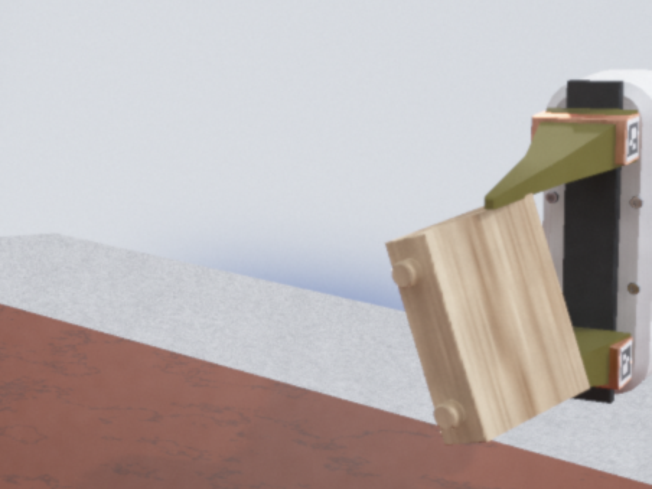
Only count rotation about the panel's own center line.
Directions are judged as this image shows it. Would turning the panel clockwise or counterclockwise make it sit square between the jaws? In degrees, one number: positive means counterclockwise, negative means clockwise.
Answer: -17.2

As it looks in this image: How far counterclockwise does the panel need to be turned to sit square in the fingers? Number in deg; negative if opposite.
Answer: -17.2

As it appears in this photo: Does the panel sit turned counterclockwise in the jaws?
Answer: yes
